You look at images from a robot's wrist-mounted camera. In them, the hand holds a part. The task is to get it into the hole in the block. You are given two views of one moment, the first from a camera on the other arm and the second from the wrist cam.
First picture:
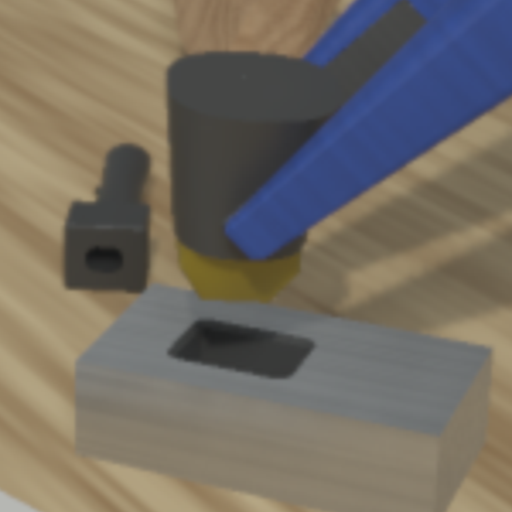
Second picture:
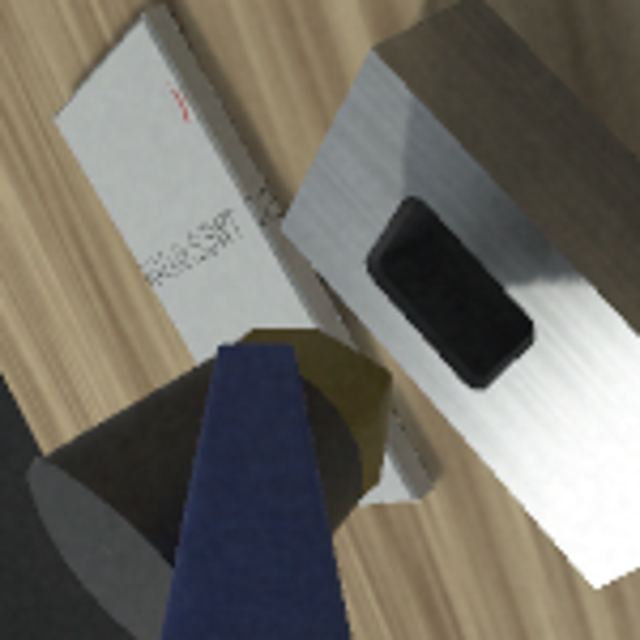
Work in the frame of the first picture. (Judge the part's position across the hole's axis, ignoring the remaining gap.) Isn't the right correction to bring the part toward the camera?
No
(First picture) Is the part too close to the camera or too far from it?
Too close
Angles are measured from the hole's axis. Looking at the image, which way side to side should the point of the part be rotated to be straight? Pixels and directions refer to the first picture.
Right
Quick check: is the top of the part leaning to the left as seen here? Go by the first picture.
No.
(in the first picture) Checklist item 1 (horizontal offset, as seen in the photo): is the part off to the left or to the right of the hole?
Left
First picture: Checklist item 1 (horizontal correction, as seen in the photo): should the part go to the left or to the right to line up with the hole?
Right
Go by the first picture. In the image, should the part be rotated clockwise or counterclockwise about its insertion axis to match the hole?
clockwise
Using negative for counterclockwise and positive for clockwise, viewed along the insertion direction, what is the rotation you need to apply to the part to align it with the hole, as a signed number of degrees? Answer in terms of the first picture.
+25°
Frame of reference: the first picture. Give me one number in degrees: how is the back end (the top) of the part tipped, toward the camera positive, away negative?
+4°
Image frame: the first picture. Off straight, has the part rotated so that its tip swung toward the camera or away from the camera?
Away from the camera
